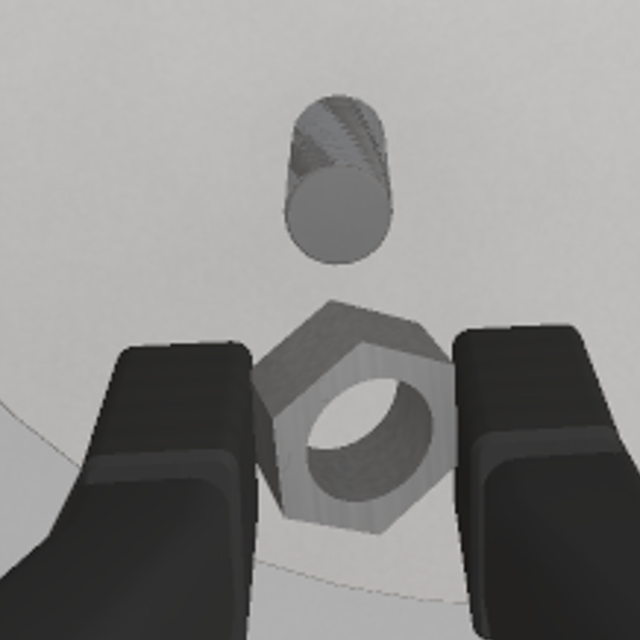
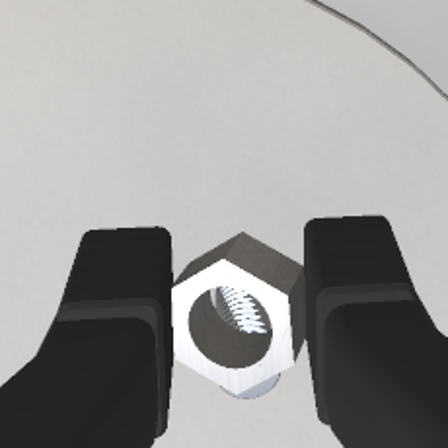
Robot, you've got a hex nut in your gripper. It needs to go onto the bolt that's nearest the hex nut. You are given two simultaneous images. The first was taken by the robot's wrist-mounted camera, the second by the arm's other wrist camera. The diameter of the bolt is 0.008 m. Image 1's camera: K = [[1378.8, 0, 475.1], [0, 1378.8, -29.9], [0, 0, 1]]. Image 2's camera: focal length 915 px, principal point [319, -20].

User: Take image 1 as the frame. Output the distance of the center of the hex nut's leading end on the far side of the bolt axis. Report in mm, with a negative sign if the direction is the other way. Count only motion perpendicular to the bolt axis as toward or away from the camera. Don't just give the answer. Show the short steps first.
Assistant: Image 1: leading end at [338, 391], bolt at [338, 216]
Image 2: leading end at [249, 294], bolt at [248, 370]
Let g be the gap along the axis, d the offset away from image 1's camera, and s the offset to the right in image 1
s ≈ -0.1 mm
In image 1 it looks 12.2 mm out along the axis: 0.36 g + 0.93 d = 12.2
In image 2 it looks -7.5 mm out along the axis: 0.56 g - 0.83 d - 0.03 s = -7.5
Solving: g = 3.8 mm, d = 11.6 mm
Final answer: 11.6
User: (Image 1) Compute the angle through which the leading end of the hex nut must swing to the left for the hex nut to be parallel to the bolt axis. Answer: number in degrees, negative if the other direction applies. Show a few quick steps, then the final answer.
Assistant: Leading end at [338, 391]
10 mm back along its center line: [387, 466]
If it were straight, that would be at [339, 468]
The difference has a component of 49.0 px to the right
At about 15.59 px/mm, that's 49.0 / 15.59 = 3.1 mm
Its back end leans asin(3.1 / 10) = 18° that way, so its leading end points to the left
Final answer: -18
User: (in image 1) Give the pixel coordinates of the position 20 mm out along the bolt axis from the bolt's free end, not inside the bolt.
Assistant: [339, 343]
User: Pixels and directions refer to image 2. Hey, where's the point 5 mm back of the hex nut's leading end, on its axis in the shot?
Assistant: [235, 318]
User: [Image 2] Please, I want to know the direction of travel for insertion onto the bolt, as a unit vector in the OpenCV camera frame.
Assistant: [-0.10, -0.20, 0.98]
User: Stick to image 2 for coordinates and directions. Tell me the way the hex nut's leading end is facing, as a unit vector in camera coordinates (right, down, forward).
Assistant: [0.22, -0.16, 0.96]
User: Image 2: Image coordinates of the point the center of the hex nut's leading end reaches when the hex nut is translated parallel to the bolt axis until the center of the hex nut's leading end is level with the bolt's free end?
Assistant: [248, 277]
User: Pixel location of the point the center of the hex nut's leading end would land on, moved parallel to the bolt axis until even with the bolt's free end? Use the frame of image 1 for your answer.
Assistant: [338, 366]
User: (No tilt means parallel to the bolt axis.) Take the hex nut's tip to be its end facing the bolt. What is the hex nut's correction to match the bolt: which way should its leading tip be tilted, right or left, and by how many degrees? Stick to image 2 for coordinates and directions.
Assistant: Left, 18 degrees
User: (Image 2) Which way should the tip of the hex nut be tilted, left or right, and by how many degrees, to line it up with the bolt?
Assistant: Left, 18 degrees
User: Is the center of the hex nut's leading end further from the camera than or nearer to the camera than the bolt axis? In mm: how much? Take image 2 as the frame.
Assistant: Nearer, 11.7 mm
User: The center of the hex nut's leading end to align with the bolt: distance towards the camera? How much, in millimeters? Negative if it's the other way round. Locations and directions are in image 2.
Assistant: -11.7
